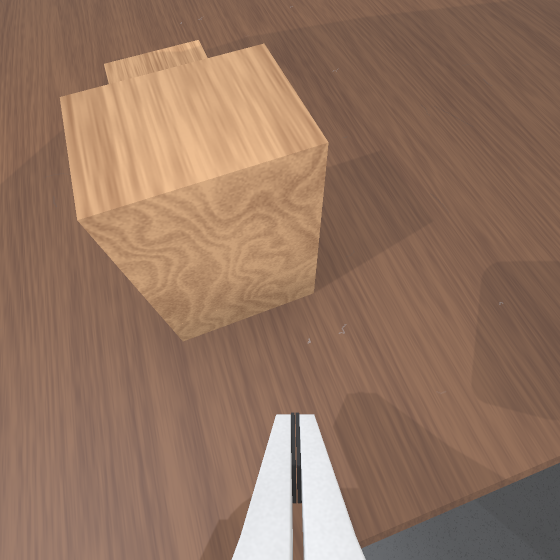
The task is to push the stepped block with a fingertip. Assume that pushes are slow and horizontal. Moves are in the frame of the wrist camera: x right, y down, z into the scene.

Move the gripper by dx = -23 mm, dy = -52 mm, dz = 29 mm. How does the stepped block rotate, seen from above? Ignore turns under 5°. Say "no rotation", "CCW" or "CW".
no rotation

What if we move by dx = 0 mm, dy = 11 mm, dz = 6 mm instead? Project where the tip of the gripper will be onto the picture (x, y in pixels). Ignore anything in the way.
(294, 463)

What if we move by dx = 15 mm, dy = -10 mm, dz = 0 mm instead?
(355, 390)
